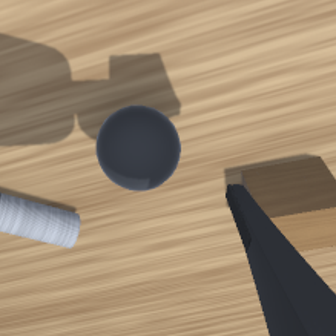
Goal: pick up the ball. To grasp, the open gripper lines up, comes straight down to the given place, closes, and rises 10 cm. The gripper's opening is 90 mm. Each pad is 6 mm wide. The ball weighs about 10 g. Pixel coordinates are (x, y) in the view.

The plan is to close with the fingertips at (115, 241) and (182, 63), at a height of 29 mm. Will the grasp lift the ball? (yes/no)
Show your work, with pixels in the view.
Way in: clear.
The fingers overlap it by 3 mm from their tips.
They meet a corner or a slope.
That's too steep for friction to hold.
Answer: no
